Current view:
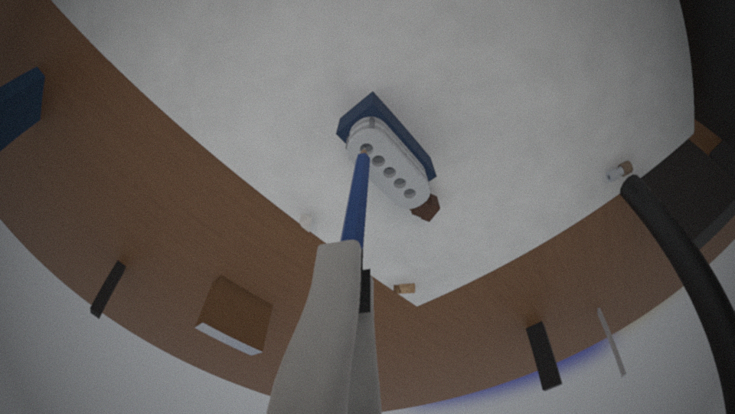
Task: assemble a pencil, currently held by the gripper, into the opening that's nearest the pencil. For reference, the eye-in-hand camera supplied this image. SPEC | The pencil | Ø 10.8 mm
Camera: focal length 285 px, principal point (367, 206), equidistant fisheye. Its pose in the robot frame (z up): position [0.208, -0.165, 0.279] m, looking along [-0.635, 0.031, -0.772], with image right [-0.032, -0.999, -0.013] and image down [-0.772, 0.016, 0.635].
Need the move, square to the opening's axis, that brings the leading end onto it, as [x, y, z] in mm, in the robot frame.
[-3.4, -1.5, 0.0]

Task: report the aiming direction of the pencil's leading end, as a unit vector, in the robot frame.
[-0.15, -0.02, -0.99]

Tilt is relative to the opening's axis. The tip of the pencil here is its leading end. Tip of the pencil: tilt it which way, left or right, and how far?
2° to the left

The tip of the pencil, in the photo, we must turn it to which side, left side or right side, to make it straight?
left

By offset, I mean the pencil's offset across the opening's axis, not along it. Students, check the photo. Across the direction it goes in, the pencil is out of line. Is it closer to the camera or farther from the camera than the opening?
Closer

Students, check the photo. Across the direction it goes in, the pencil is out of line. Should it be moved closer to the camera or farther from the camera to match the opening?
Farther
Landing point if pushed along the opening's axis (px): (364, 145)

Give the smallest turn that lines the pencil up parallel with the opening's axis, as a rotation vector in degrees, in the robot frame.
[1, -8, 0]
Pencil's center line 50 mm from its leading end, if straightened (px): (362, 184)
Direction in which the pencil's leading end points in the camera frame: [0.04, -0.52, 0.86]
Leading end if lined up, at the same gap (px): (366, 152)

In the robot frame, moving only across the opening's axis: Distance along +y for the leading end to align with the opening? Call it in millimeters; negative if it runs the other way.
-1.5
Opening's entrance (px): (366, 149)

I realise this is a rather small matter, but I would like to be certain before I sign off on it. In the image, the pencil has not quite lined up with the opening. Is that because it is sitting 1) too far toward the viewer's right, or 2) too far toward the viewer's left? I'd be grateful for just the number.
2

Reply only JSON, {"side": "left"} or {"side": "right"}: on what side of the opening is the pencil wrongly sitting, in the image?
{"side": "left"}

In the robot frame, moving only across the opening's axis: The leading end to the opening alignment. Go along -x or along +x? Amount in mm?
-x, 3.4 mm
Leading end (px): (364, 148)

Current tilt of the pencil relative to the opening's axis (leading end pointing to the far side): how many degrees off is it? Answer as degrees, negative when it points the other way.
+8

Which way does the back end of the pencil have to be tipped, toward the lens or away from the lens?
Away from the lens
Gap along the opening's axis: 5.0 mm
